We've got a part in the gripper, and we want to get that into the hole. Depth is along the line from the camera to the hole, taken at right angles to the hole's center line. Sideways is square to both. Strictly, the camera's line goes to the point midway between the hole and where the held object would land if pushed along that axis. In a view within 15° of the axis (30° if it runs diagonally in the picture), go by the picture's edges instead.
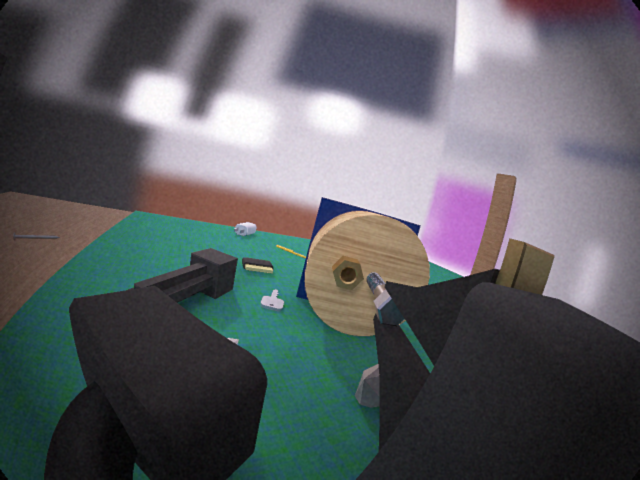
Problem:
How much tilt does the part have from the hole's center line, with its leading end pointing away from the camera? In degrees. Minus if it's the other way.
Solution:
0
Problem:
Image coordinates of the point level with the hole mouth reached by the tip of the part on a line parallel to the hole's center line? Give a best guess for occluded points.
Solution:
(370, 275)
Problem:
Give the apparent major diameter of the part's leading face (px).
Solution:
14 px
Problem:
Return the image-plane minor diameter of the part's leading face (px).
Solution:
13 px
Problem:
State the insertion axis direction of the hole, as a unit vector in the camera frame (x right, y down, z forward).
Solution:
[0.00, -0.17, 0.99]
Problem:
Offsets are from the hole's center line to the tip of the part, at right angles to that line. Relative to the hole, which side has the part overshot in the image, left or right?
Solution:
Right
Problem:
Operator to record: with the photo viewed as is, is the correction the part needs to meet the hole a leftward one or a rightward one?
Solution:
Leftward
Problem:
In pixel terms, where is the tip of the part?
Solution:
(373, 278)
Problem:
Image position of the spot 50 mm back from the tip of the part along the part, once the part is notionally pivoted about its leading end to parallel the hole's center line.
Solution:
(393, 311)
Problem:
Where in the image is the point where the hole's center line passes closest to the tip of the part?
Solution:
(349, 279)
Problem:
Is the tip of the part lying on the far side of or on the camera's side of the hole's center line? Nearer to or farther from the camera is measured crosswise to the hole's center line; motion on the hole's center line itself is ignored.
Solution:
far side
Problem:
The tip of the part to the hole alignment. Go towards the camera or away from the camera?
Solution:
towards
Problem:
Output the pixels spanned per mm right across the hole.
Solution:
1.4
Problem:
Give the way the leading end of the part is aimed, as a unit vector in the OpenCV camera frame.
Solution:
[0.00, -0.16, 0.99]
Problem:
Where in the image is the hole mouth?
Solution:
(348, 275)
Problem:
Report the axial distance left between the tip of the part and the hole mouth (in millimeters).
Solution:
8.7 mm
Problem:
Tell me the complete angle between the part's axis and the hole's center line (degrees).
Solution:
0°
